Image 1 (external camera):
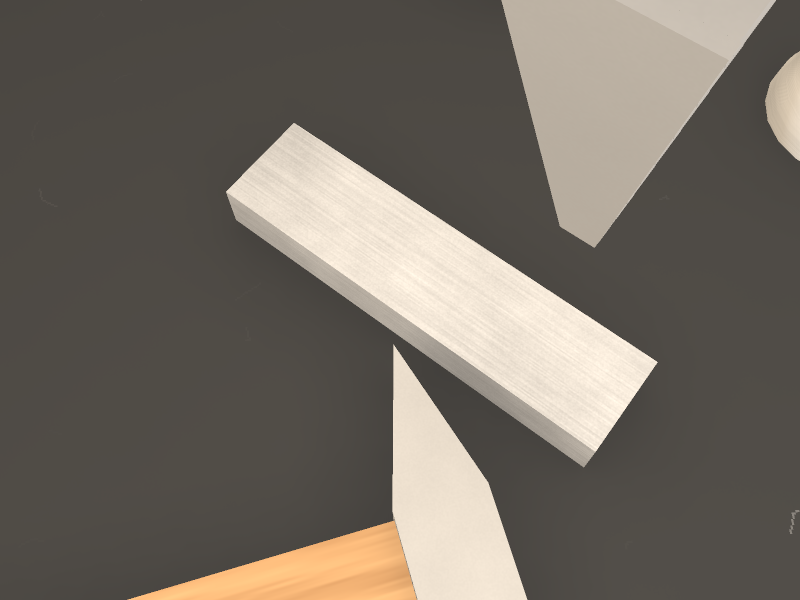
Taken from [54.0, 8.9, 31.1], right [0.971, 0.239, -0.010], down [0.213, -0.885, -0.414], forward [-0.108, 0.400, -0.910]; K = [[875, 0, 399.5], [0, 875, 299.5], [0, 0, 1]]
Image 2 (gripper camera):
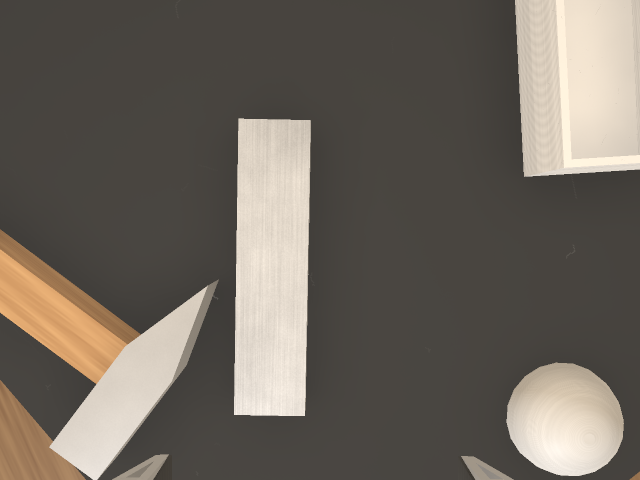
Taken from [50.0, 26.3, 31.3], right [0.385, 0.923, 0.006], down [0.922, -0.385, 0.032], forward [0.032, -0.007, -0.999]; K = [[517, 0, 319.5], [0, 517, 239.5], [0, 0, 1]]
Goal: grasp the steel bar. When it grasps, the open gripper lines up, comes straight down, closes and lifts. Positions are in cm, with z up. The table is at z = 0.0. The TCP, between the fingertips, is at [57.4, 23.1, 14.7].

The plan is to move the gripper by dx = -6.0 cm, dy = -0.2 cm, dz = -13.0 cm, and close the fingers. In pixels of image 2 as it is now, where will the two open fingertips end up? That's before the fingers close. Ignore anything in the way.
[190, 267] and [352, 268]

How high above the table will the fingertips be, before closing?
1.7 cm

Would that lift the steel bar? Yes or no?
Yes
